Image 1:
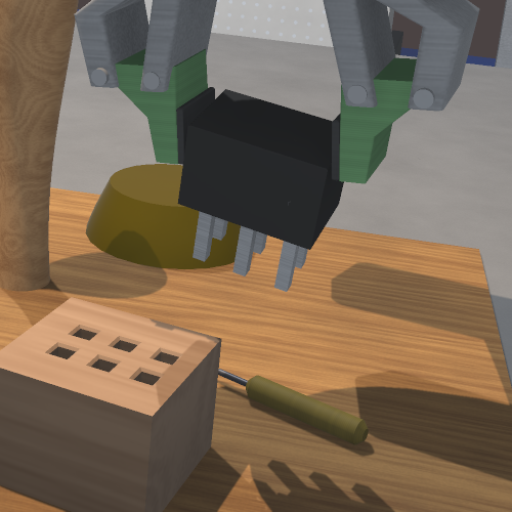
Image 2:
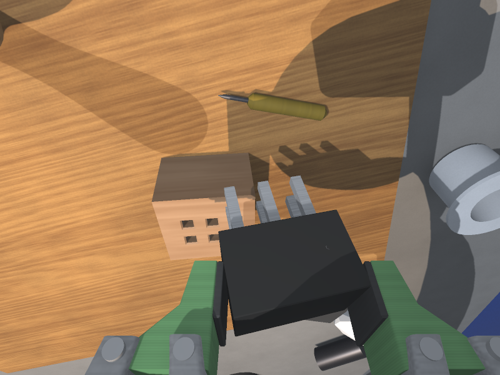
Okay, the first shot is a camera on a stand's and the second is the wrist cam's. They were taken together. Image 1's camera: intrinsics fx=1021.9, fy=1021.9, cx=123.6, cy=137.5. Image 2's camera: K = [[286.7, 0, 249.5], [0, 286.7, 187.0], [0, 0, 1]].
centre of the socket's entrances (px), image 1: (114, 353)
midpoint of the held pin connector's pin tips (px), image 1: (249, 259)
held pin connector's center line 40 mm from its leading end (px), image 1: (271, 135)
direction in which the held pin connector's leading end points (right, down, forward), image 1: [-0.08, 0.86, 0.50]
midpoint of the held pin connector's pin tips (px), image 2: (261, 194)
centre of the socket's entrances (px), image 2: (213, 230)
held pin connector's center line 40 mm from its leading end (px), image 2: (295, 303)
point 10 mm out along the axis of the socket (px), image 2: (213, 247)
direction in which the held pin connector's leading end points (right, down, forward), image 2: [-0.22, -0.79, 0.58]
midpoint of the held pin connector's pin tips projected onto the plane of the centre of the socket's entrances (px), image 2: (256, 166)
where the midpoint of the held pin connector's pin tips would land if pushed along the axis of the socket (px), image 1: (243, 316)
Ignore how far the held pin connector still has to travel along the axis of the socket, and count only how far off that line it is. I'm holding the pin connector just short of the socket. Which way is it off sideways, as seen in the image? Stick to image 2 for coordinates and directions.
Right.
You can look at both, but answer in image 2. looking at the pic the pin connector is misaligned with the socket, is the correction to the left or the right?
to the left
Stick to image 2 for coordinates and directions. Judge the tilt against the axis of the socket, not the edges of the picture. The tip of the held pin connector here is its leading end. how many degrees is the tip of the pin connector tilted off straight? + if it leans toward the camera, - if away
+12°
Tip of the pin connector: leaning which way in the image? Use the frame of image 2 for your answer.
Left
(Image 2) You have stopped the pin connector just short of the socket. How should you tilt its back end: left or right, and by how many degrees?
Left, 7°
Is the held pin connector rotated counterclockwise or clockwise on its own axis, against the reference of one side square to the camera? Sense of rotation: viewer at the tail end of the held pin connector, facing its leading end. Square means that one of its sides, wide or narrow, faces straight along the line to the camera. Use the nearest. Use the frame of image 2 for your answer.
clockwise
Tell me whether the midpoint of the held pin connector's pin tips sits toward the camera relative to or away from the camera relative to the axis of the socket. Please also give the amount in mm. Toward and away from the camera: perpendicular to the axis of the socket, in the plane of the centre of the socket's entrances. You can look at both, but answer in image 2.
toward, 39 mm
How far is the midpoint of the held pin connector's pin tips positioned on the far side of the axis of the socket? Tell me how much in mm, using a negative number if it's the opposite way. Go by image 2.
-39
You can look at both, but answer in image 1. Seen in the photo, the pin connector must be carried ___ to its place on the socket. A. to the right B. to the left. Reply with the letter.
B
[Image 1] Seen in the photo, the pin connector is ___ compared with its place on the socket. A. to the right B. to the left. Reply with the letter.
A
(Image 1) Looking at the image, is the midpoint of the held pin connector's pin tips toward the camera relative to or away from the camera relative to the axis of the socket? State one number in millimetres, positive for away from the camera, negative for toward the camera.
29
